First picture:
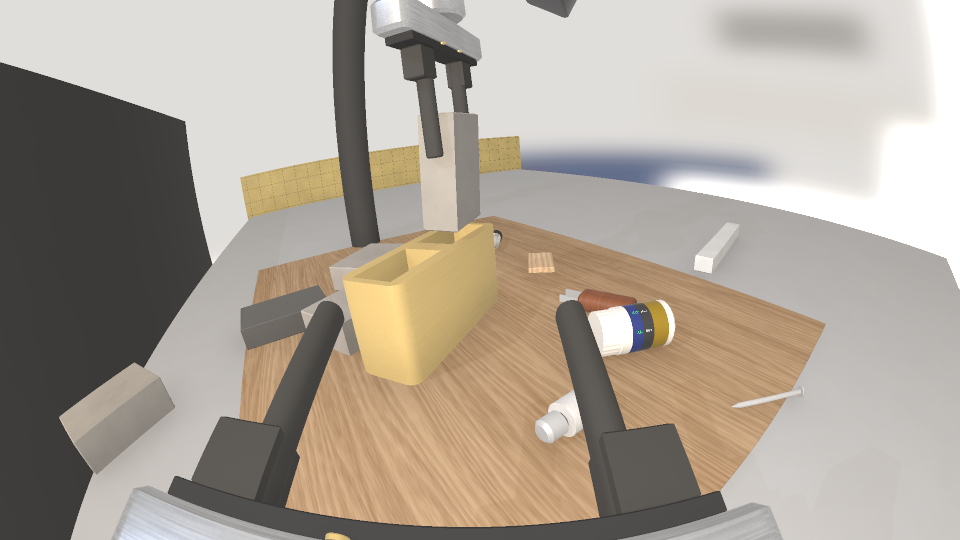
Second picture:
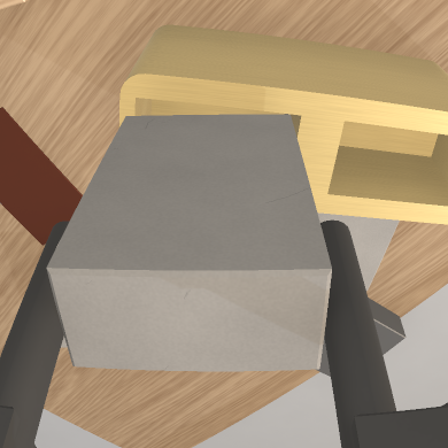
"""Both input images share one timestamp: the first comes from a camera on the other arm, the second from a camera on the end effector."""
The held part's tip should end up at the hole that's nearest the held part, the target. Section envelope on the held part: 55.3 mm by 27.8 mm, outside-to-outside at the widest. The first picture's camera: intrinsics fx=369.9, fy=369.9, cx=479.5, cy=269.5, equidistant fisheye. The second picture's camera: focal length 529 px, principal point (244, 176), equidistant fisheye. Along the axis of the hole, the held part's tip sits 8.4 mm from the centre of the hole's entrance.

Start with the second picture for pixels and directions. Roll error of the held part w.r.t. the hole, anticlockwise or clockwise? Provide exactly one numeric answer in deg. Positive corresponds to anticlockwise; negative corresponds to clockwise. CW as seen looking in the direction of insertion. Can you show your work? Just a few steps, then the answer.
Across its tip, its midline runs from (132, 152) to (286, 151)
Matched to the hole, that would run from (132, 143) to (285, 160)
So it's rolled about 7° anticlockwise
=> +7

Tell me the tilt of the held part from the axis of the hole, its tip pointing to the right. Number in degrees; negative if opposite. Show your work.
Tip at (208, 151)
50 mm back along its center line: (200, 229)
If it were straight, that would be at (198, 239)
The difference has a component of 0.1 px to the right
At about 3.81 px/mm, that's 0.1 / 3.81 = 0.0 mm
Its back end leans asin(0.0 / 50) = 0° that way
=> 0

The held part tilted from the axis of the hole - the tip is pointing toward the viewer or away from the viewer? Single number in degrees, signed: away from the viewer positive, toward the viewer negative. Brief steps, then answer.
If it were straight, the held part would be seen about 28° from end-on
It's seen about 24° from end-on
Its back end leans 28 - 24 = 4° toward the viewer, so its tip points away from the viewer
=> +4

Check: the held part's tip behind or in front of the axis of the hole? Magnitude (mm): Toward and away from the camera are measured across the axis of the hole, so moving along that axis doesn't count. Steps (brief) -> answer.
The second picture: tip at (208, 151), hole at (214, 145)
The first picture: tip at (453, 222), hole at (452, 232)
Let g be the gap along the axis, d the offset away from the second picture's camera, and s the offset to the right in the second picture
s ≈ -1.7 mm
In the second picture it looks 2.4 mm out along the axis: 0.45 g + 0.89 d + 0.01 s = 2.4
In the first picture it looks 8.3 mm out along the axis: 0.97 g + 0.12 d - 0.21 s = 8.3
Solving: g = 8.4 mm, d = -1.5 mm
=> in front, 1.5 mm

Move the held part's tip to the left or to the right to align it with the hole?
right

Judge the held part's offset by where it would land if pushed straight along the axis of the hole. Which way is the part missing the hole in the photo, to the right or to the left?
It's missing it to the left.
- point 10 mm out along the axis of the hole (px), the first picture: (451, 221)
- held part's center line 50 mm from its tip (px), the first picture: (451, 161)
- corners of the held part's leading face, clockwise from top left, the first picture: (425, 230), (451, 214), (478, 215), (457, 232)
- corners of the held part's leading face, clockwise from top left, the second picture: (129, 117), (287, 115), (284, 184), (135, 185)
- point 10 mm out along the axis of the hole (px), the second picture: (212, 158)
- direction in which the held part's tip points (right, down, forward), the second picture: [-0.02, -0.44, 0.90]
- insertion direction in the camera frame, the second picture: [-0.01, -0.50, 0.86]
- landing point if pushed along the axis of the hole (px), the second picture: (209, 141)
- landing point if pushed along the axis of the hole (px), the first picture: (454, 232)
